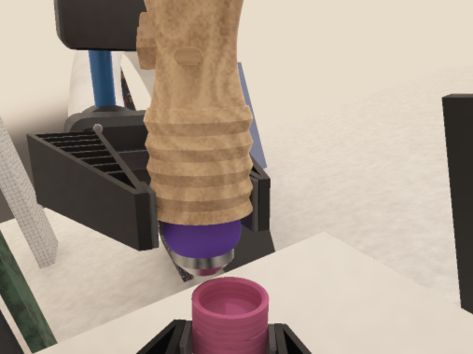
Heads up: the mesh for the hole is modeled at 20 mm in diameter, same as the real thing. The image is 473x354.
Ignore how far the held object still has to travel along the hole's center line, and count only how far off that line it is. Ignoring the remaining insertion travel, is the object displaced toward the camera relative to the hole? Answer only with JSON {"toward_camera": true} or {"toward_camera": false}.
{"toward_camera": false}

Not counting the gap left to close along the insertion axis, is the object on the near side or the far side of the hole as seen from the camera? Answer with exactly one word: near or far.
far

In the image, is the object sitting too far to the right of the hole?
No

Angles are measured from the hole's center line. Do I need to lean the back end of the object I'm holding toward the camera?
Yes.

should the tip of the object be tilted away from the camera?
yes
